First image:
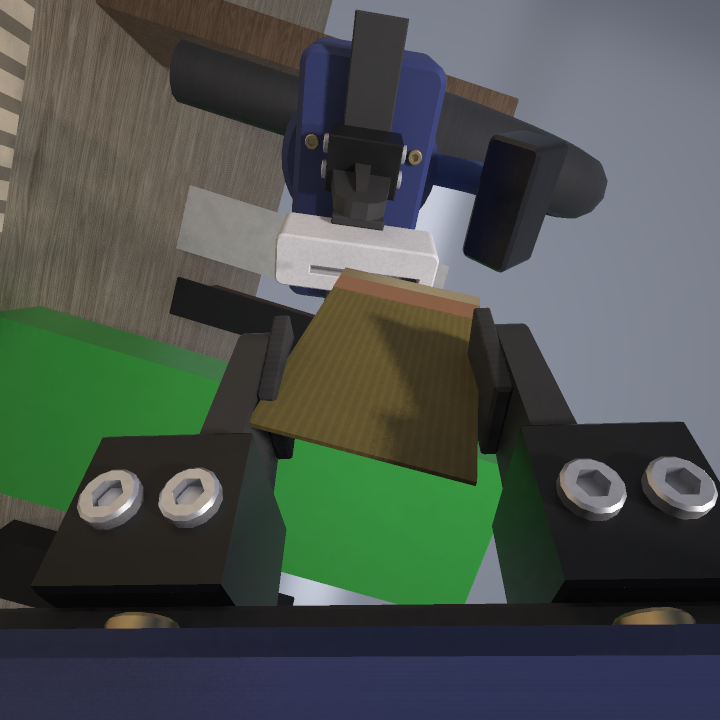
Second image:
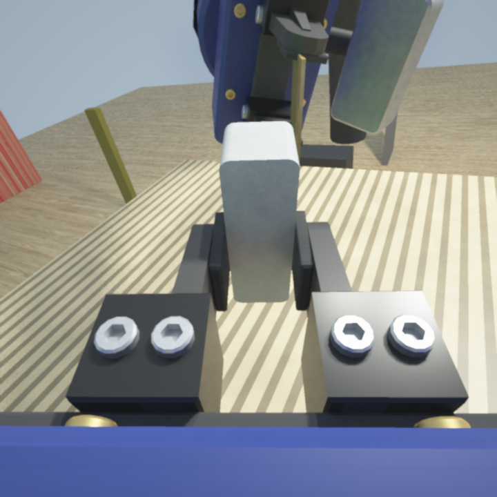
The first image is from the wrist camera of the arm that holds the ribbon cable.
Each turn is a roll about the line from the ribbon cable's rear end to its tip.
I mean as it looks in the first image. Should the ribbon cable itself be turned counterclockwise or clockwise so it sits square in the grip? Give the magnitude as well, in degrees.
Counterclockwise, 11.4°

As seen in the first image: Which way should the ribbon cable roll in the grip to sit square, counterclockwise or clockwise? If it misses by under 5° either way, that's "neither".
Counterclockwise
